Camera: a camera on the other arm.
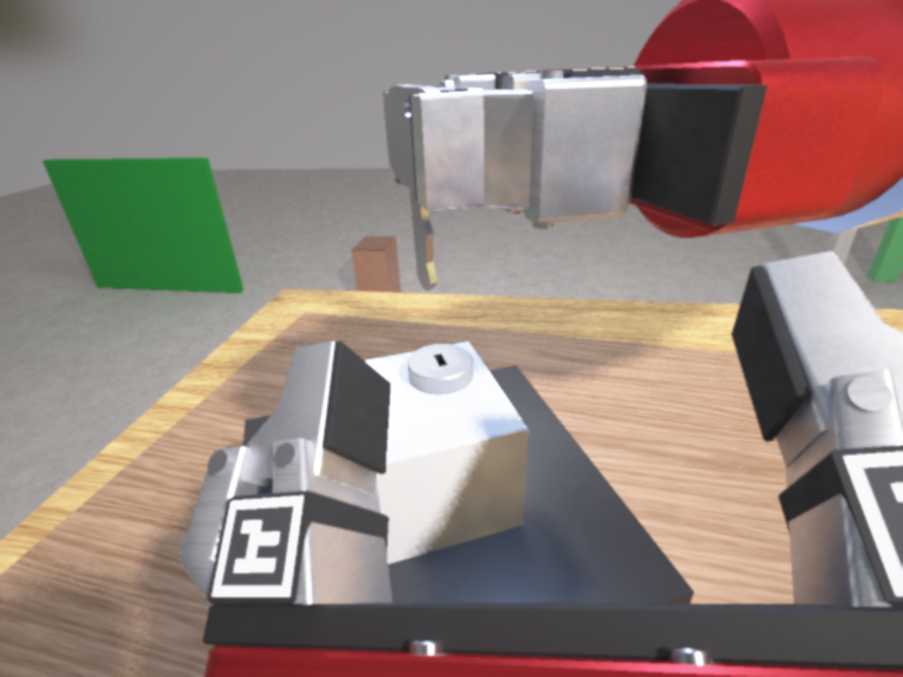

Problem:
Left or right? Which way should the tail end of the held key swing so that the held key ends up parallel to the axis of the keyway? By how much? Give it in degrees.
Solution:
0 degrees

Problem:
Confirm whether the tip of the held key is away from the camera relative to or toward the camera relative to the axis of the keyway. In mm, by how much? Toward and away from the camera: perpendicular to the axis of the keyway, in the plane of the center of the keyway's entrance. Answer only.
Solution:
Toward, 1 mm

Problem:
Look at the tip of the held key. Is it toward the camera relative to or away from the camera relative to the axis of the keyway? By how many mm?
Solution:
Toward, 1 mm

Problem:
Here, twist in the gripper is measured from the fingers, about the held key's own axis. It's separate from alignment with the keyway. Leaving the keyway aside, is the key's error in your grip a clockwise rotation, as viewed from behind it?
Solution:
No

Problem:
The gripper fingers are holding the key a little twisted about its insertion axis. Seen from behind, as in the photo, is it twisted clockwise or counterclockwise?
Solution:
Counterclockwise

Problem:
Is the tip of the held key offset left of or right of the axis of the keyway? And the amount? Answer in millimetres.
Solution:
Left, 2 mm

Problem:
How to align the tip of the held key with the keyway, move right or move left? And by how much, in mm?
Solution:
Right, 2 mm

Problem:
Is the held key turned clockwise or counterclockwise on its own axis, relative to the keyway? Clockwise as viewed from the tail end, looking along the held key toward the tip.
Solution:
Counterclockwise

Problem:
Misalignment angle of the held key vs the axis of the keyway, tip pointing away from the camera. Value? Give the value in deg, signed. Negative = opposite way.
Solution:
2
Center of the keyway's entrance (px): [440, 360]
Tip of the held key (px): [428, 288]
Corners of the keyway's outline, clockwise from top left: [433, 355], [441, 353], [448, 365], [439, 366]
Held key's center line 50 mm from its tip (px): [414, 106]
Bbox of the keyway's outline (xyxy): [433, 353, 448, 366]
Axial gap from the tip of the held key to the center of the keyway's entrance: 26 mm
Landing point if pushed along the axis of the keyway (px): [433, 361]
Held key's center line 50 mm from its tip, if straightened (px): [415, 105]
